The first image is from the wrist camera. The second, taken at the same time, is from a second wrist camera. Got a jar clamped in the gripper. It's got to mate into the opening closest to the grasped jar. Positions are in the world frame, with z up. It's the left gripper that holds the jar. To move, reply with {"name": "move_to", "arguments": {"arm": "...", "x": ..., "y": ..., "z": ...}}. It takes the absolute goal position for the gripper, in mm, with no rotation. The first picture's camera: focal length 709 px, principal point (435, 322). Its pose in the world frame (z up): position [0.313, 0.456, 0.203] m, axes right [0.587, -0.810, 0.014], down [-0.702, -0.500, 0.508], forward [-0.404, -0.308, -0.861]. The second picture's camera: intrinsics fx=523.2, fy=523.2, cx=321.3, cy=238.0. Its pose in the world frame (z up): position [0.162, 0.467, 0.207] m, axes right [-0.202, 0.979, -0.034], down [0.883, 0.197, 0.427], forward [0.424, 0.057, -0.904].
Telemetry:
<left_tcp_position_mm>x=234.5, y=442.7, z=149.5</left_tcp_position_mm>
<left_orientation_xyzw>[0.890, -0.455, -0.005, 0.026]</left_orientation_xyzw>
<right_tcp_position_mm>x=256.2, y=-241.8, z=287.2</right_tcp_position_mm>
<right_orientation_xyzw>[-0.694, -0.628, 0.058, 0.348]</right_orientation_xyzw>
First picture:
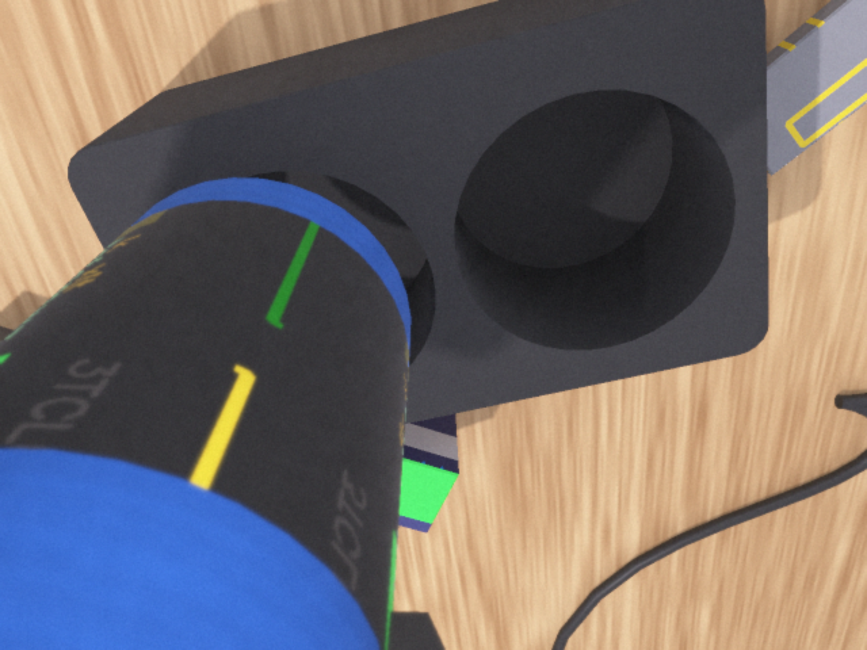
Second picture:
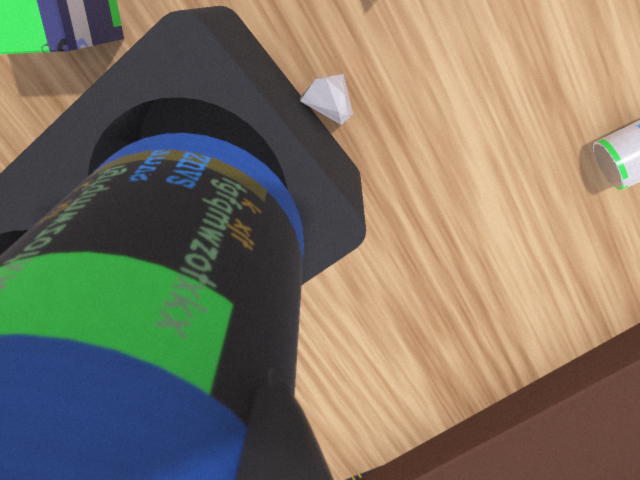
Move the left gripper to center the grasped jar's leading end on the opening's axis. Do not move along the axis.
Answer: {"name": "move_to", "arguments": {"arm": "left", "x": 232.2, "y": 435.3, "z": 149.5}}
